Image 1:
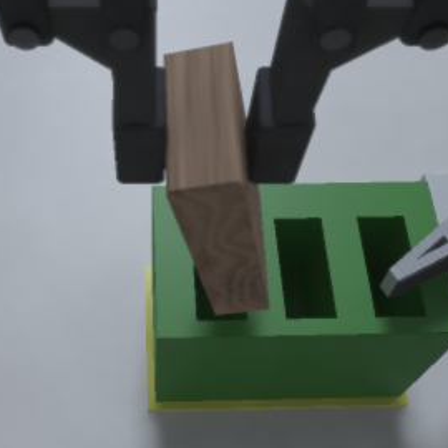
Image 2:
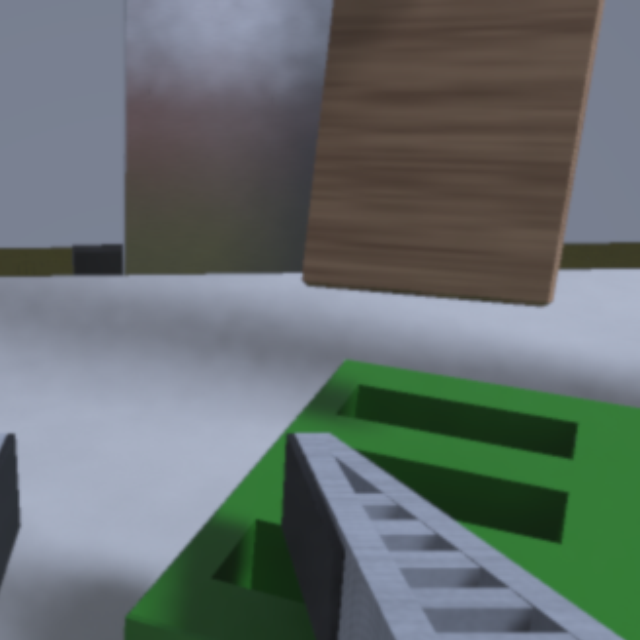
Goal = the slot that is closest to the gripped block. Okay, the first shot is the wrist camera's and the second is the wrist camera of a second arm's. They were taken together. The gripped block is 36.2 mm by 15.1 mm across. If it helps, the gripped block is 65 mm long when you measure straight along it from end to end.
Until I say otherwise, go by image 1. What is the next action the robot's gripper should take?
Swing the gripped block's top 13° right and 6° away from the camera, pivoting on its tip. Move the gripped block 5.4 mm left and 6.3 mm away from the camera. Then slide it straight in.
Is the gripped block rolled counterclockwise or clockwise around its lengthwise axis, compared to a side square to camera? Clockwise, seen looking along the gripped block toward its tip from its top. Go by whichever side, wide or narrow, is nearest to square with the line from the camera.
clockwise
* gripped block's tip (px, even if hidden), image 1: (239, 255)
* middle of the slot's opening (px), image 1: (218, 268)
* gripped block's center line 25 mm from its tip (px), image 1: (227, 211)
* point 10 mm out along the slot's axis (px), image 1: (221, 252)
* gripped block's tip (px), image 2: (425, 296)
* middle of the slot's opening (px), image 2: (456, 418)
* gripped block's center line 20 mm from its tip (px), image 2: (444, 163)
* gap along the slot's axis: 20.7 mm
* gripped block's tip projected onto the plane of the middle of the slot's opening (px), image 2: (407, 418)
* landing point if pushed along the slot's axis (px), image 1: (231, 288)
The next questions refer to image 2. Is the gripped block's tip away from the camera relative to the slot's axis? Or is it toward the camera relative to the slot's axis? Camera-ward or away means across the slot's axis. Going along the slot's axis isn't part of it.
toward
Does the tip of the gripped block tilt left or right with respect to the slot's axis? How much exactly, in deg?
1° right
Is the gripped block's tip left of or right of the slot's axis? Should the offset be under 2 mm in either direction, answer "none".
left
